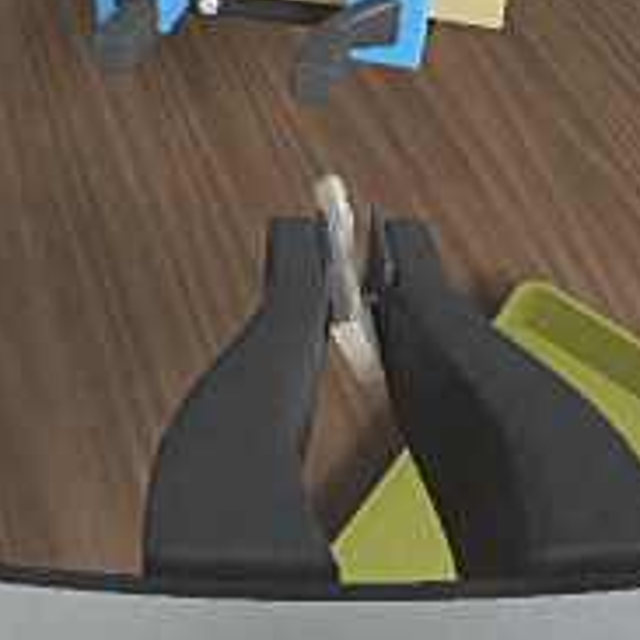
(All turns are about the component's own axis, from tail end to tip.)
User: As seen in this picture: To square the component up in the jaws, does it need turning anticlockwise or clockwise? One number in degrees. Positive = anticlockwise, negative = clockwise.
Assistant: -29
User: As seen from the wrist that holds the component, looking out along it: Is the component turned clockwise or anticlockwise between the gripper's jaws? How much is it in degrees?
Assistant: anticlockwise, 29 degrees
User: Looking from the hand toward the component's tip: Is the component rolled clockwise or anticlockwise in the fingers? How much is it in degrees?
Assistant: anticlockwise, 29 degrees
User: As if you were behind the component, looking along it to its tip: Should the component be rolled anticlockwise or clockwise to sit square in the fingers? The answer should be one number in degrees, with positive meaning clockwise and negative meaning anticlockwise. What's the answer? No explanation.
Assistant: 29
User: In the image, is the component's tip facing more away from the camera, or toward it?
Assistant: away
